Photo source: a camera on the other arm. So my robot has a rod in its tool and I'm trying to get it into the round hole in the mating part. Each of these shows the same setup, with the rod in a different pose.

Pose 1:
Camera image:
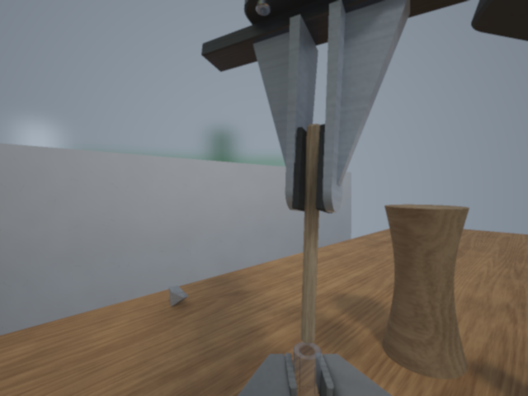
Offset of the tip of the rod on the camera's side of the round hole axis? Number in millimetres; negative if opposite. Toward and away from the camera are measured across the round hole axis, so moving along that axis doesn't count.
-0.2

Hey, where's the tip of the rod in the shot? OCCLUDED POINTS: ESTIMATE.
(307, 340)

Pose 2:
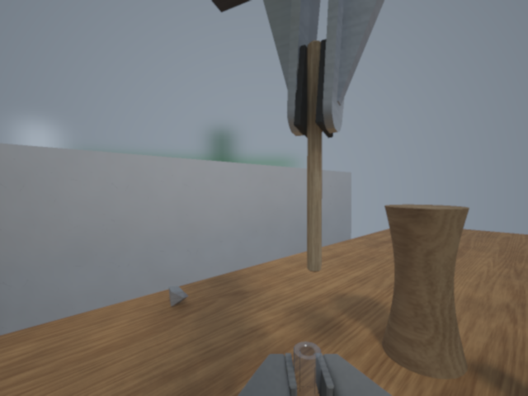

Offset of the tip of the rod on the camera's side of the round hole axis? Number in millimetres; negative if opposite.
0.6

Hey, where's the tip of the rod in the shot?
(314, 270)

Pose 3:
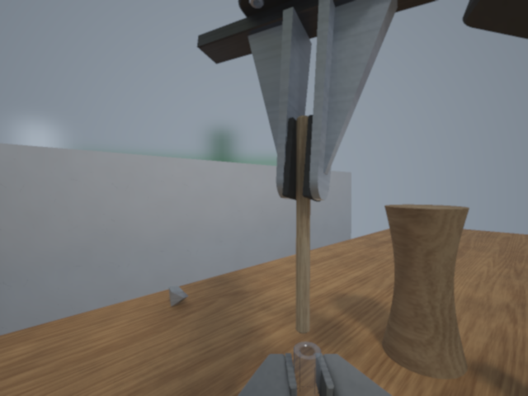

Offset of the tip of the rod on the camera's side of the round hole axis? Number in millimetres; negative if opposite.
0.5

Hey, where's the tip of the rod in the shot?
(302, 330)

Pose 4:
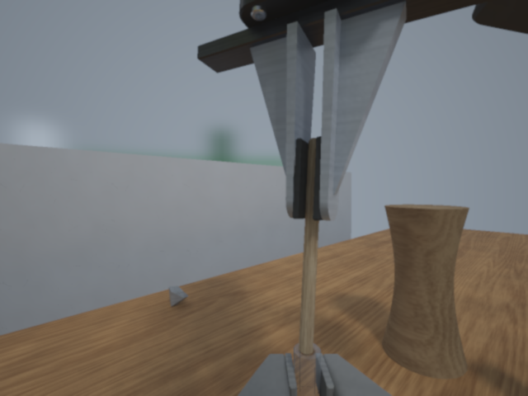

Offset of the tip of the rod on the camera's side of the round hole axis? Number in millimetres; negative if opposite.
1.3

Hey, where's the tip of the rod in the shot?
(305, 351)

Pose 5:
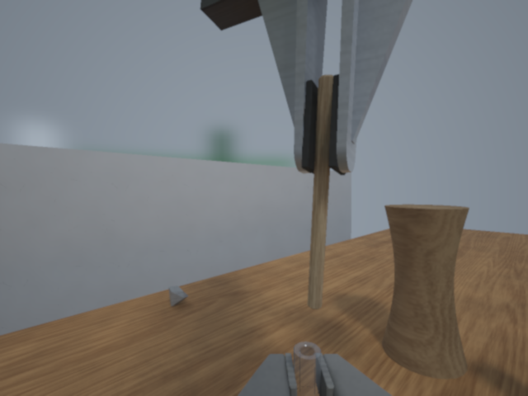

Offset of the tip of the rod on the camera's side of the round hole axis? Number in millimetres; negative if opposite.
0.7

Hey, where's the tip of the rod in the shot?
(314, 306)

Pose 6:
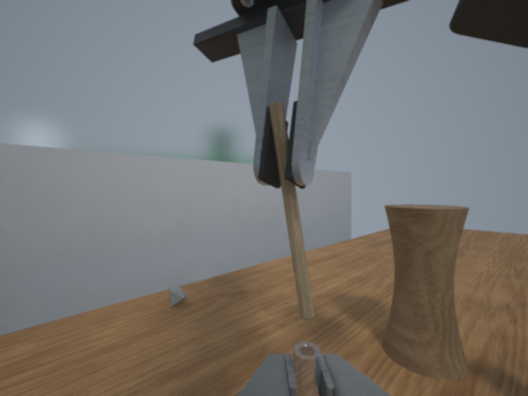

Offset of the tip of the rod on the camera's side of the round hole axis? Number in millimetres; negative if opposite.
1.5

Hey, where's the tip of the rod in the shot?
(307, 317)
